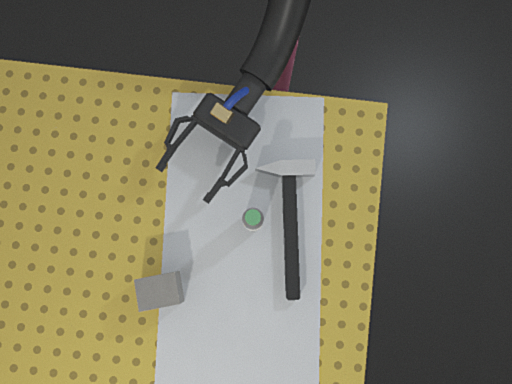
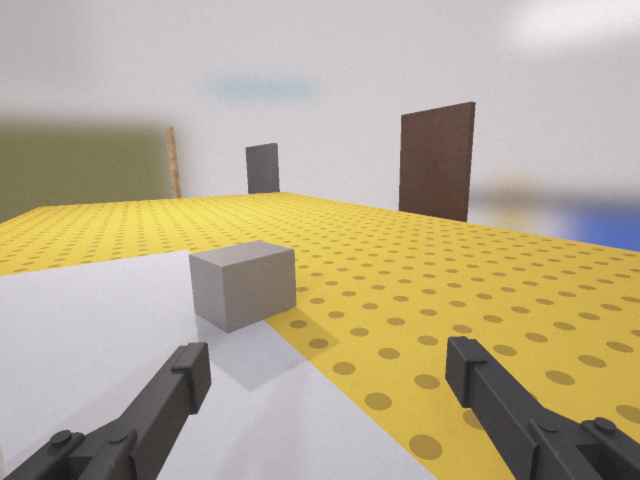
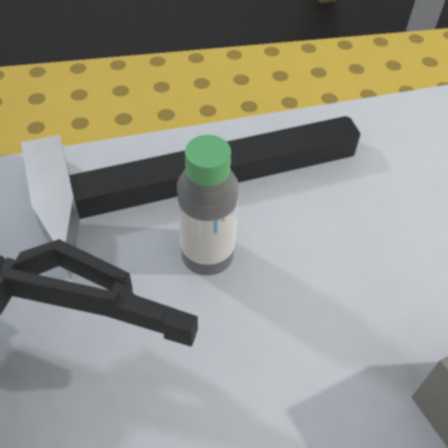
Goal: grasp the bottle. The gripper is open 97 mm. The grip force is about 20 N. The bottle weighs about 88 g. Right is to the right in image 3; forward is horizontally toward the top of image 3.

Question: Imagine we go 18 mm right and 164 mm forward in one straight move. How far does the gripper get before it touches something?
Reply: About 67 mm
